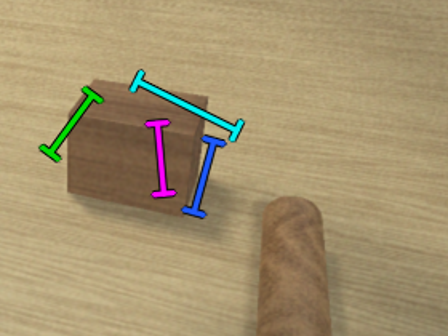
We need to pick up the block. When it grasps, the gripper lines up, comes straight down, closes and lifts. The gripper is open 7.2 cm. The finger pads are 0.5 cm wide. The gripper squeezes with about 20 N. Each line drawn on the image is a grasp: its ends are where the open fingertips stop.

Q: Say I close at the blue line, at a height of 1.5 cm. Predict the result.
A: The fingers miss it, and close on air.
